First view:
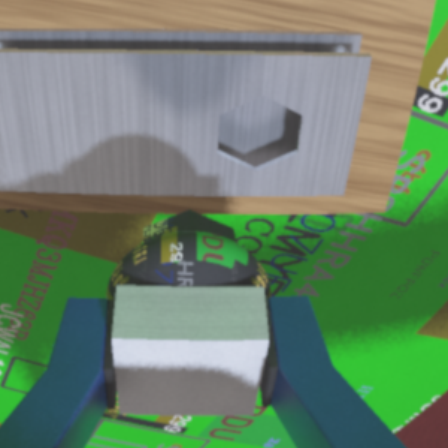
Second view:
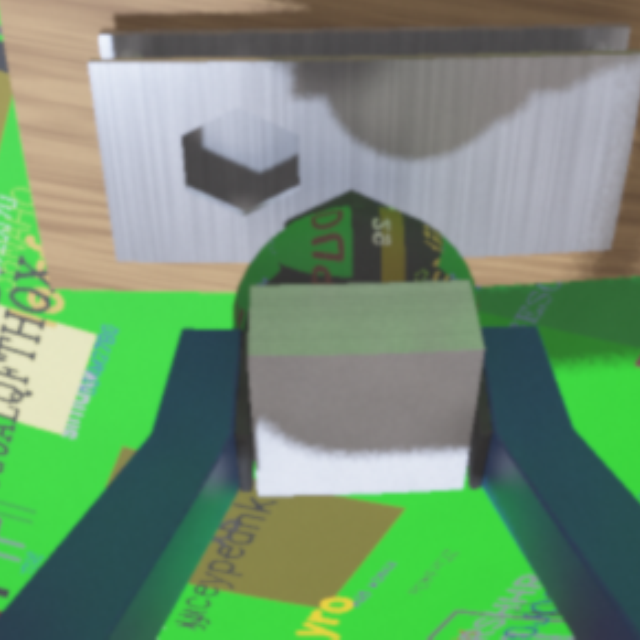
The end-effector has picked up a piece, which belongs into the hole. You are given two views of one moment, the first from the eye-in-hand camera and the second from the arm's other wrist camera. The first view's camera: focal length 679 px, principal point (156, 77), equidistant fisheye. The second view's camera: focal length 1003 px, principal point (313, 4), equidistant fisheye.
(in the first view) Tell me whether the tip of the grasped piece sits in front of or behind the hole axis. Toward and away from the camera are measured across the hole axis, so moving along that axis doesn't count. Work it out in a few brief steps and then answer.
The first view: tip at (188, 243), hole at (259, 135)
The second view: tip at (350, 246), hole at (240, 163)
Let g be the gap along the axis, d the offset away from the first view's camera, and s the offset to the right in the first view
s ≈ -19.0 mm
In the first view it looks 22.1 mm out along the axis: 0.62 g + 0.78 d + 0.07 s = 22.1
In the second view it looks 11.5 mm out along the axis: 0.58 g - 0.8 d + 0.17 s = 11.5
Solving: g = 31.9 mm, d = 4.7 mm
Answer: Behind
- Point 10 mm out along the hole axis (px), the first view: (263, 159)
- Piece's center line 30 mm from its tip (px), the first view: (188, 353)
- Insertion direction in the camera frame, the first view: [0.03, -0.54, 0.84]
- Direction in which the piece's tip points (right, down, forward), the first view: [0.03, -0.54, 0.84]
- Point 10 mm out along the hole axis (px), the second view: (238, 196)
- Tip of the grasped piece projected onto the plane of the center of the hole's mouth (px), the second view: (341, 132)
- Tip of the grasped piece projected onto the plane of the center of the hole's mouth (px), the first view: (188, 154)
